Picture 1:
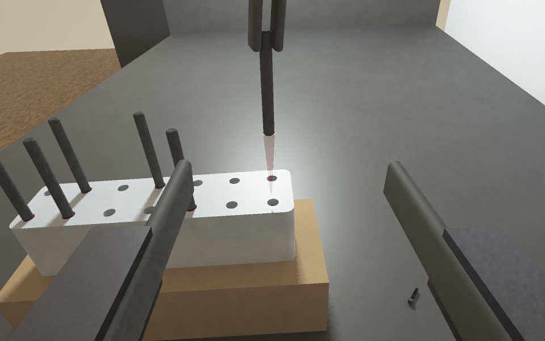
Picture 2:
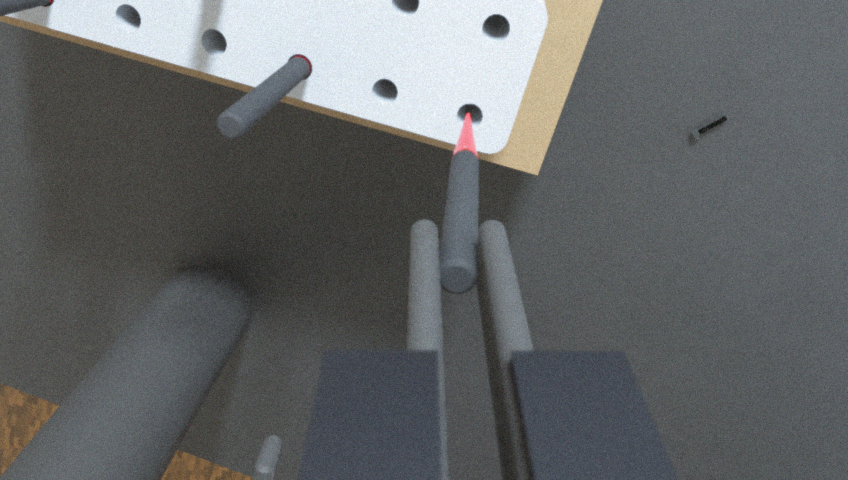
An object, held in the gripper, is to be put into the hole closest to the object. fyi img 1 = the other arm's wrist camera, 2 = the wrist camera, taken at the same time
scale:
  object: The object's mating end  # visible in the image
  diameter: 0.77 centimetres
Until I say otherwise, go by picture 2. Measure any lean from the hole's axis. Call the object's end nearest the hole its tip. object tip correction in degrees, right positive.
2

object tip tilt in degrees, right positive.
-2

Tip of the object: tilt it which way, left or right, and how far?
2° to the right

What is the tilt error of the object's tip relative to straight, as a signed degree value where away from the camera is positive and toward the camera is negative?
+2°

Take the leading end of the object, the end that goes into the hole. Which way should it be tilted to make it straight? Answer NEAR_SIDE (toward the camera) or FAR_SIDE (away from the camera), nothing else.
NEAR_SIDE

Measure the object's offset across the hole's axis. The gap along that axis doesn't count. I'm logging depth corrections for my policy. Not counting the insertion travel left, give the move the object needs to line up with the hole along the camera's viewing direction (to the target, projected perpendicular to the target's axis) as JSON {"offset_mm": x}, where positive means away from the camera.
{"offset_mm": 2.6}

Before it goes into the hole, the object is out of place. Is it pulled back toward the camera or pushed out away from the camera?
Pulled back

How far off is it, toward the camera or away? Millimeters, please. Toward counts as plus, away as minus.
+2.6 mm
